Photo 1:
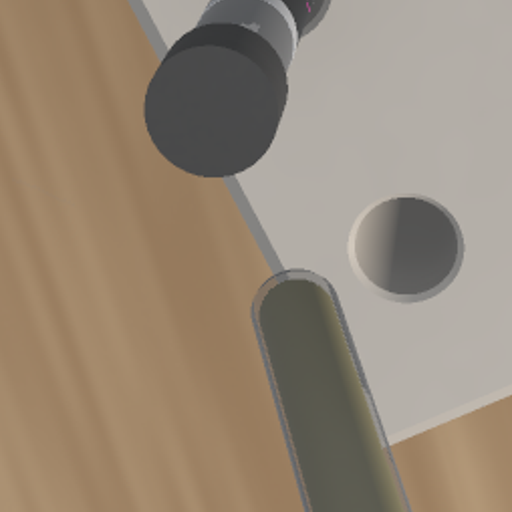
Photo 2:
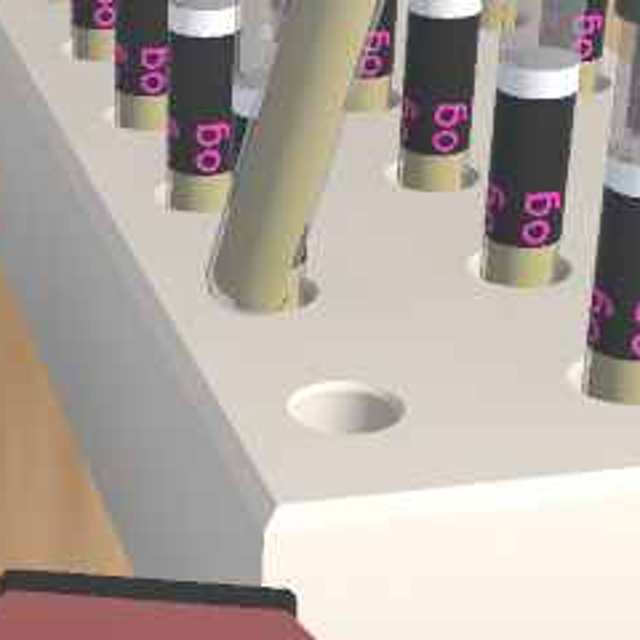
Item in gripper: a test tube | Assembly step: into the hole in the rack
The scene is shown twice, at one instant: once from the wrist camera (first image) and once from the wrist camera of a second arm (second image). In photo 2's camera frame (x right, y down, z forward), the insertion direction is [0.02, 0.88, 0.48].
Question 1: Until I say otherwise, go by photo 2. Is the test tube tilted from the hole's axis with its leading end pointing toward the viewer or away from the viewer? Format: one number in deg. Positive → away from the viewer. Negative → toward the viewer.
14

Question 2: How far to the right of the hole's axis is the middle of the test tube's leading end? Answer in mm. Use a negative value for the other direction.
-9.9

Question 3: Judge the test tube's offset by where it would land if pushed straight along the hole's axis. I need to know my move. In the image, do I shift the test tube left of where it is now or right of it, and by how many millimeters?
Right of it, 9.9 mm

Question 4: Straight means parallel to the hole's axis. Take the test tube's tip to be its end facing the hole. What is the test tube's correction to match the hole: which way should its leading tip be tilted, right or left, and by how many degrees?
Right, 12 degrees

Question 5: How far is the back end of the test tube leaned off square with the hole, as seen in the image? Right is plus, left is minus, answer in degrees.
12°
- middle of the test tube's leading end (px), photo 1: [293, 303]
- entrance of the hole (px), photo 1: [405, 248]
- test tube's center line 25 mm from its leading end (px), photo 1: [343, 465]
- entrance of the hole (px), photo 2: [345, 407]
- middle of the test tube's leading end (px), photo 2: [245, 290]
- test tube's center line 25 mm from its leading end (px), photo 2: [313, 66]
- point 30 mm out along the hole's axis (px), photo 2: [362, 105]
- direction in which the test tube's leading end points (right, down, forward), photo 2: [-0.16, 0.71, 0.69]
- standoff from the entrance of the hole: 11.7 mm
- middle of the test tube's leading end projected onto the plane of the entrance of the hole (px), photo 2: [241, 402]
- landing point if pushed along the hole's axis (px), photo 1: [304, 260]

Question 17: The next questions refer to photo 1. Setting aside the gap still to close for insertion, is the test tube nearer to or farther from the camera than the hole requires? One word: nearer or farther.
farther
